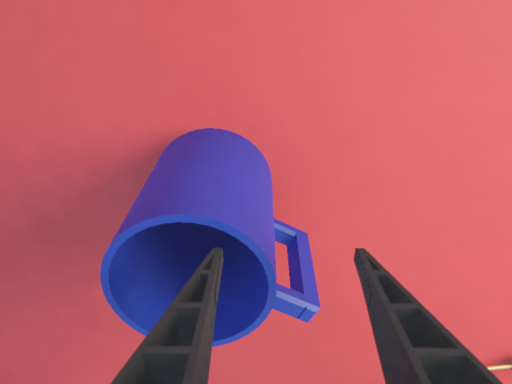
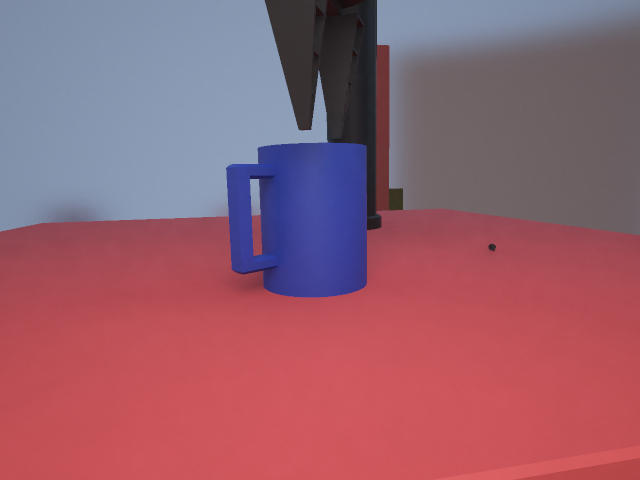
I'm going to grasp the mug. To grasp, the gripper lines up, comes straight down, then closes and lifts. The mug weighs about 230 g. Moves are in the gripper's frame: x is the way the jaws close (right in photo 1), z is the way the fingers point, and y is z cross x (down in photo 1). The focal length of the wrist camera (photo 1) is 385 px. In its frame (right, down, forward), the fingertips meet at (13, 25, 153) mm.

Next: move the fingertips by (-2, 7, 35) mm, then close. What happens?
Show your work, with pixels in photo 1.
Open fingertips: (225, 219) and (332, 220)
Their height above the table: 66 mm
Way in: clear.
The fingers overlap it by 32 mm from their tips.
Width at the pads: 8 mm
Once gripped, the pads press on it head-on.
Weight: about 230 g
Center of mass: (215, 223), 33 mm horizontally from the middle of where it's gripped
The pads can hold that.
Answer: It's held firmly, and lifts cleanly.
